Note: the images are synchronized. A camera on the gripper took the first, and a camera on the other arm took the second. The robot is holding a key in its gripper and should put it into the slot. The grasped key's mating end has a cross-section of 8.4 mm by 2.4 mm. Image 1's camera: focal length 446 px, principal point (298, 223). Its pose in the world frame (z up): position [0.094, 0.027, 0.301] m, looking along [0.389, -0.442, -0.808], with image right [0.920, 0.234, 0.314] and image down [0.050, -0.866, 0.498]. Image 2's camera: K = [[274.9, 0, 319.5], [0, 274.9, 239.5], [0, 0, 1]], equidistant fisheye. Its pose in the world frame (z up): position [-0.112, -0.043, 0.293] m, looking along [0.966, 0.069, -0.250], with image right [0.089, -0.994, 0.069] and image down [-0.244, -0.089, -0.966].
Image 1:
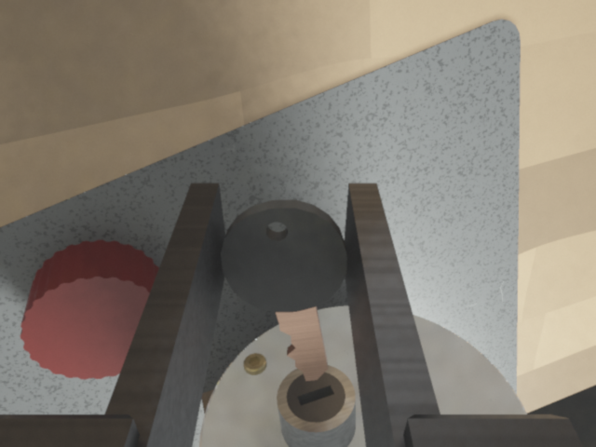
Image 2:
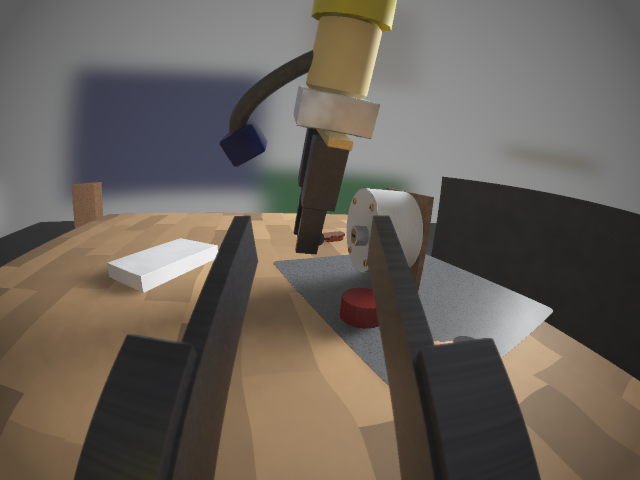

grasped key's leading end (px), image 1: (311, 376)
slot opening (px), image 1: (315, 395)
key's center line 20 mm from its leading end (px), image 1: (296, 309)
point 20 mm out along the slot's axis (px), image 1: (310, 338)
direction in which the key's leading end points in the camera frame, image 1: [0.17, 0.86, 0.48]
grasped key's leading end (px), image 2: (344, 234)
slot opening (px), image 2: (353, 235)
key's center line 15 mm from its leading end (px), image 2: (329, 235)
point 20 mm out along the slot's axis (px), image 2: (333, 235)
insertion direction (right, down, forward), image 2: [0.97, 0.01, 0.25]
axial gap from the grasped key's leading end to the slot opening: 9.7 mm
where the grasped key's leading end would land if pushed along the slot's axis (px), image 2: (354, 234)
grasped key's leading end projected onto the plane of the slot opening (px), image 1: (313, 402)
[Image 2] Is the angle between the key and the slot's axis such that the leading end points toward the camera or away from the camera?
away
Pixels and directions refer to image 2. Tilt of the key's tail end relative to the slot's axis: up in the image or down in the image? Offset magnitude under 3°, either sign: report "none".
down
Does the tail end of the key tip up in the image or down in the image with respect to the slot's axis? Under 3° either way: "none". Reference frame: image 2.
down
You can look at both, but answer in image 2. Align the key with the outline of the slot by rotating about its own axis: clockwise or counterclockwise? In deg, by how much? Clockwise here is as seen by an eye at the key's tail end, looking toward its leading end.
counterclockwise, 19°
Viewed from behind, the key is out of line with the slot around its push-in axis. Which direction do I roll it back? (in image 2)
Counterclockwise
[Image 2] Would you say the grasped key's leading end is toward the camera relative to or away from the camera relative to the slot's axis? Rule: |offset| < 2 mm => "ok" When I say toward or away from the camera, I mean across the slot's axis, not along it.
ok
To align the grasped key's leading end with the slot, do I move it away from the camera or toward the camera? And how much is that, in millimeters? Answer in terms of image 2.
away, 1.5 mm
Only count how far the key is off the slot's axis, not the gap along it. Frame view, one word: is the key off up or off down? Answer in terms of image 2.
up
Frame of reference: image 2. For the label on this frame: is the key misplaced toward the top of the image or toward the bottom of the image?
Top
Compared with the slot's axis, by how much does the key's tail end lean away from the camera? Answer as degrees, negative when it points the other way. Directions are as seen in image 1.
+4
